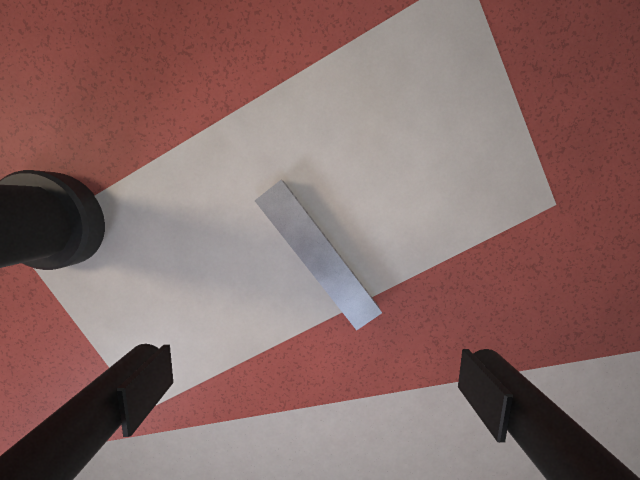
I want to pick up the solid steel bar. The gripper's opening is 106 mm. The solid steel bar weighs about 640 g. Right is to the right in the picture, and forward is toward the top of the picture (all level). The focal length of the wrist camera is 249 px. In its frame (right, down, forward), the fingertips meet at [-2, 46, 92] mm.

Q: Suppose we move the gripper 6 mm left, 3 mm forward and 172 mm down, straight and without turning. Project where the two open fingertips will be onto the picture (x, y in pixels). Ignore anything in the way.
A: [262, 252] and [363, 253]

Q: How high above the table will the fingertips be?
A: -15 mm

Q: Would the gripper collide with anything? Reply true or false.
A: true

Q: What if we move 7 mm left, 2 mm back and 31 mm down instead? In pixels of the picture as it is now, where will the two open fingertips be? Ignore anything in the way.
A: [196, 326] and [411, 329]

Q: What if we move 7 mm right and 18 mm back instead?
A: [195, 406] and [473, 411]
